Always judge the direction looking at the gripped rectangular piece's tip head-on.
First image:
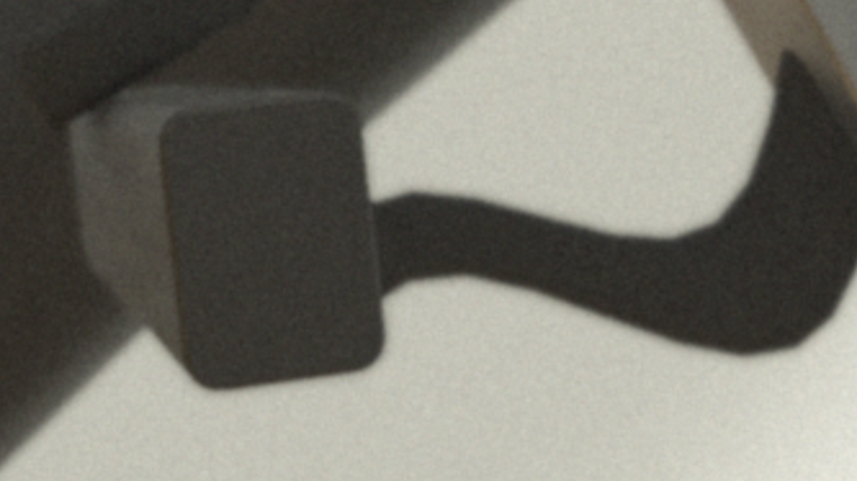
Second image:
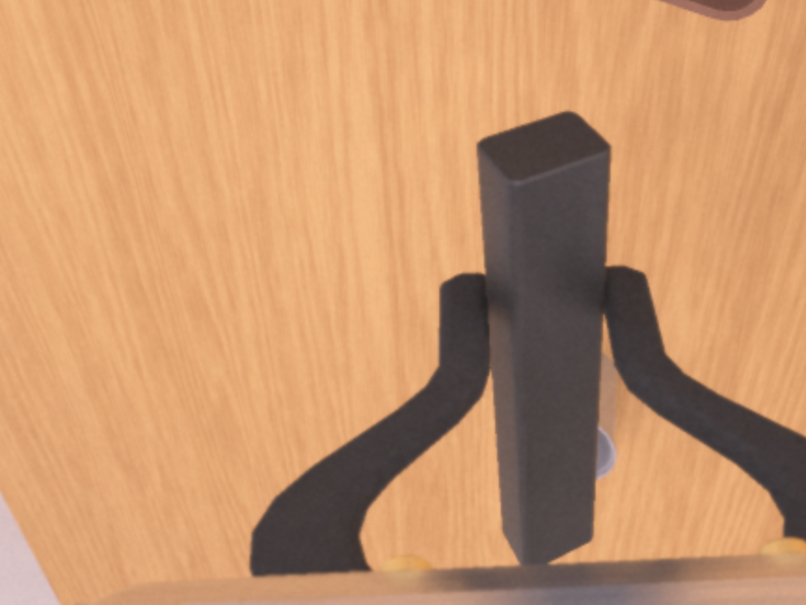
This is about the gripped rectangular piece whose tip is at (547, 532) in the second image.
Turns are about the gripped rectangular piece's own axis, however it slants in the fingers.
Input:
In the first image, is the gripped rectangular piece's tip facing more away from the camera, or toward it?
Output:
Toward
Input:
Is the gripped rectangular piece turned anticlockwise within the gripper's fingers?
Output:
No
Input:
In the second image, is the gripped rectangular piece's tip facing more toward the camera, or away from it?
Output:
Away
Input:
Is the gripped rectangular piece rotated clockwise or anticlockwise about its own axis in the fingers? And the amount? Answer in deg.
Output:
Clockwise, 24.4°
